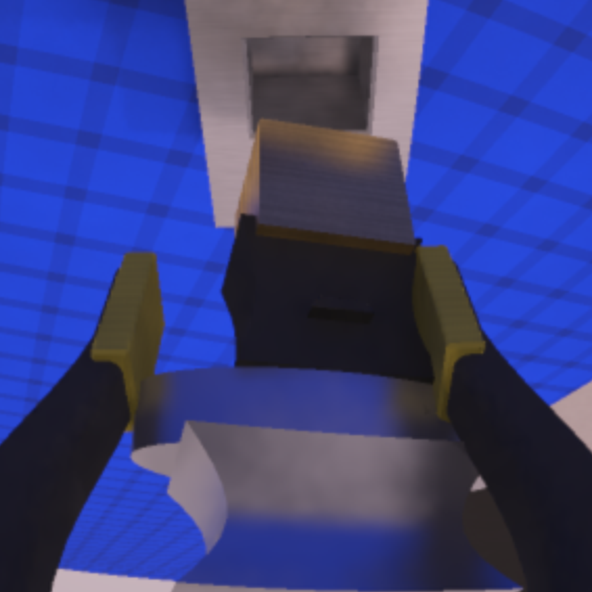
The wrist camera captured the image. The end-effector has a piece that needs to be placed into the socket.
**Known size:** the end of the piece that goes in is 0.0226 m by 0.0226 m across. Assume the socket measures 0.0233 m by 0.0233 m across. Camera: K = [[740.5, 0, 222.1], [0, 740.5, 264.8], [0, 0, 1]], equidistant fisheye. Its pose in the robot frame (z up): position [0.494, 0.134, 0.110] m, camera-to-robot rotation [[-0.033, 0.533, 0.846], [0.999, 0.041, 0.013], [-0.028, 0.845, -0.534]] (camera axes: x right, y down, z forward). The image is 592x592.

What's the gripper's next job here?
Roll the piece 13° counterclockwise, as seen from its rear end. Shift the piece 1 mm right. Then guide it straight in.
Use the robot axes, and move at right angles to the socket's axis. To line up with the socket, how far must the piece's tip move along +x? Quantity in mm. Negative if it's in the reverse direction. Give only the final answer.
0
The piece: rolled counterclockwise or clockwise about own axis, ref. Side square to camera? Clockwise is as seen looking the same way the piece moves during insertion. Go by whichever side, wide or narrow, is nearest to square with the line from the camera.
clockwise
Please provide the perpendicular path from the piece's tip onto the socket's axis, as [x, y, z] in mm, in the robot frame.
[0.1, 0.8, 0.0]
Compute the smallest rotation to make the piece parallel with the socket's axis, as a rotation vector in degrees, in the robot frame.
[0, 0, 0]
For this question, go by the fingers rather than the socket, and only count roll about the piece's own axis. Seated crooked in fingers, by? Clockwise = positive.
+13°
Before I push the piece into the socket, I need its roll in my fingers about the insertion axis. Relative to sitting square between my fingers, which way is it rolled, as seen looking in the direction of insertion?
Clockwise
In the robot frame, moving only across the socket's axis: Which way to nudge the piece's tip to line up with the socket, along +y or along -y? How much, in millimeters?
1 mm +y
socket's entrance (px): (310, 89)
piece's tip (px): (312, 175)
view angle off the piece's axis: 45°
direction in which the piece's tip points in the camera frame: [0.04, -0.79, 0.61]
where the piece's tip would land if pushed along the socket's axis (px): (306, 88)
